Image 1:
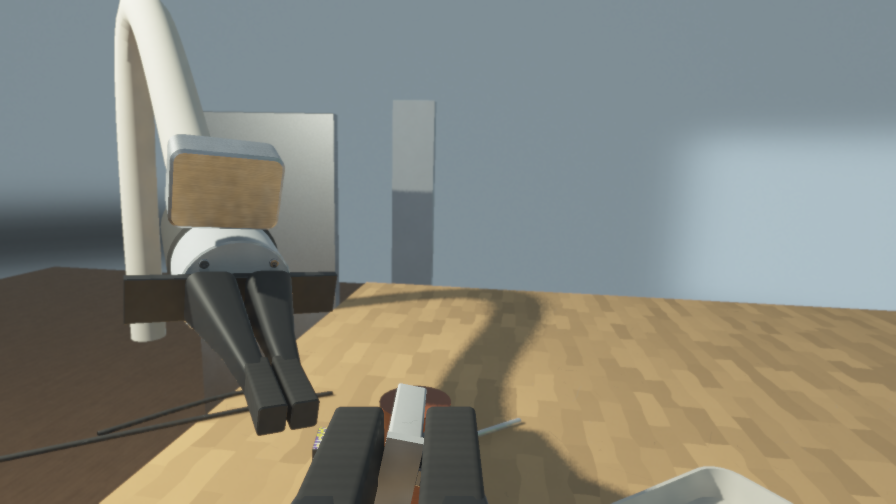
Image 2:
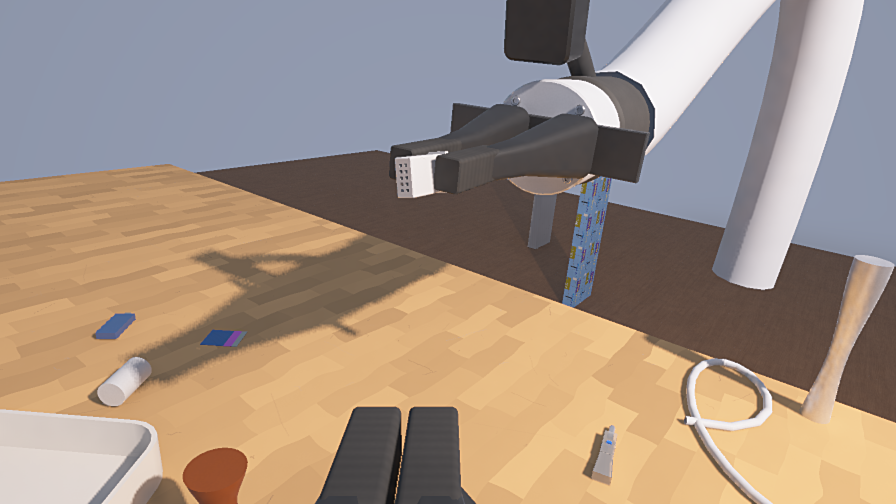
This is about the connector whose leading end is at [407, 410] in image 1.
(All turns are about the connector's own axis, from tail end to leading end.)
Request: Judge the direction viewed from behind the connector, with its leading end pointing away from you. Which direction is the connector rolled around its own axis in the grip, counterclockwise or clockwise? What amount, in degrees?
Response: 12° clockwise
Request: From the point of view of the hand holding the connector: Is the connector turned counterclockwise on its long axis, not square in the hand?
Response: No
